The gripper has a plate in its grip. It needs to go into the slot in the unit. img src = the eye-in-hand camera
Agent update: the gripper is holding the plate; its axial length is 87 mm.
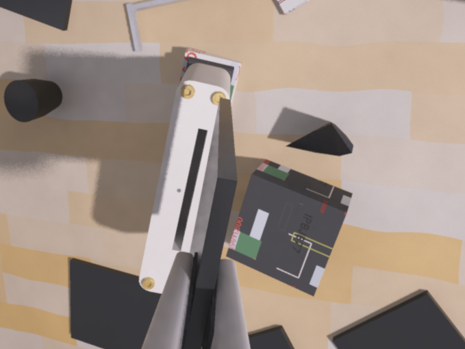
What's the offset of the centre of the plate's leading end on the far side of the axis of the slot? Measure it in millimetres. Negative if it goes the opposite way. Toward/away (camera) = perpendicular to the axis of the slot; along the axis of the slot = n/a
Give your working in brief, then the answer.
Leading end at (209, 179), slot at (189, 192)
Gap along the axis ≈ 40.8 mm
Pushed straight in, it lands at (213, 145)
Its miss has a component of 50.0 px towards the camera
Scale that way ≈ 1.83 px/mm
Offset = 50.0 / 1.83 = 27.3 mm
Answer: -27.3

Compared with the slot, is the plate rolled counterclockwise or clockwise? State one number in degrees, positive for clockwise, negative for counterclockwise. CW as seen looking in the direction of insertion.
-2

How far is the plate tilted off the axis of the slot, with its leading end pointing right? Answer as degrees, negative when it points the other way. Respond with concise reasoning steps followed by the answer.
Leading end at (209, 179)
50 mm back along its center line: (204, 238)
If it were straight, that would be at (200, 244)
The difference has a component of 2.7 px right
At about 3.2 px/mm, that's 2.7 / 3.2 = 0.8 mm
Its rear end leans asin(0.8 / 50) = 1° that way, so its leading end points left
Answer: -1

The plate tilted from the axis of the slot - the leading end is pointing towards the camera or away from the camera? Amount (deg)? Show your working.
Leading end at (209, 179)
50 mm back along its center line: (204, 238)
If it were straight, that would be at (200, 244)
The difference has a component of 6.5 px towards the camera
At about 2.82 px/mm, that's 6.5 / 2.82 = 2.3 mm
Its rear end leans asin(2.3 / 50) = 3° that way, so its leading end points away from the camera
Answer: away, 3°

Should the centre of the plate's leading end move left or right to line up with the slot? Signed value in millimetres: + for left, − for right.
8.0

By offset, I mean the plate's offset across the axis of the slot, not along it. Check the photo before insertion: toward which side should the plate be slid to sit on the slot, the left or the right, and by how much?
The left, 8.0 mm
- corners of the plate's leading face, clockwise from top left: (219, 97), (230, 99), (199, 254), (189, 252)
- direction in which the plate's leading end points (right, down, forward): [-0.03, -0.27, 0.96]
